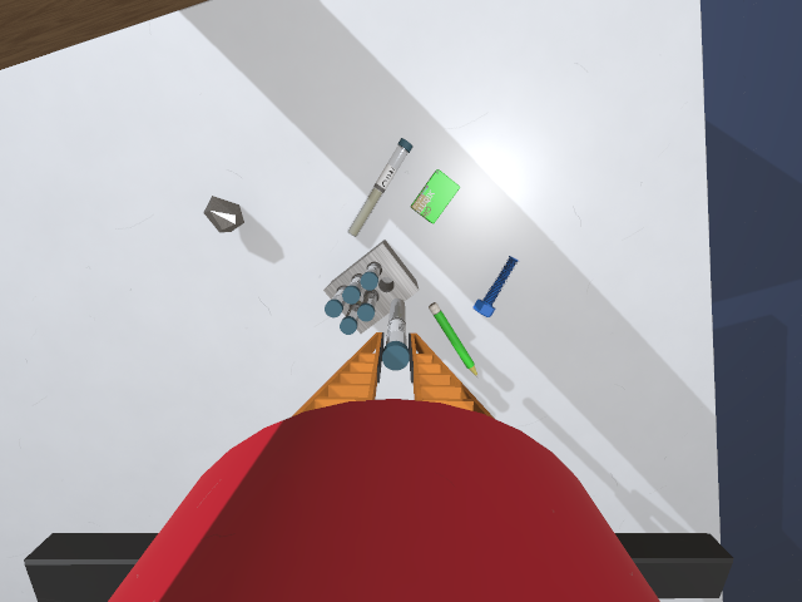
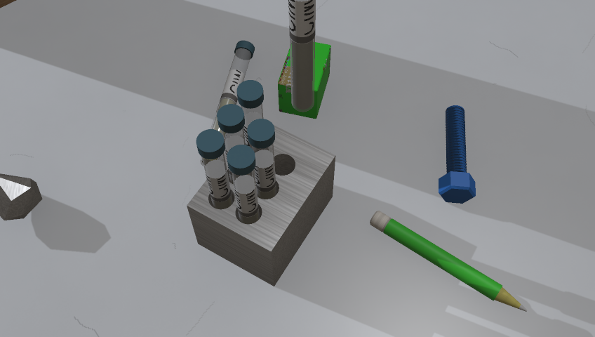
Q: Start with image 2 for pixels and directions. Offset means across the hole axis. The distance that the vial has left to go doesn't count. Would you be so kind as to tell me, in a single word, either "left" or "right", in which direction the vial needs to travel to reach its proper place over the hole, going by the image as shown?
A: left

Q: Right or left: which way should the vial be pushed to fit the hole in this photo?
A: It should be pushed to the left.

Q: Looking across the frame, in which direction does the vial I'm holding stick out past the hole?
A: To the right.
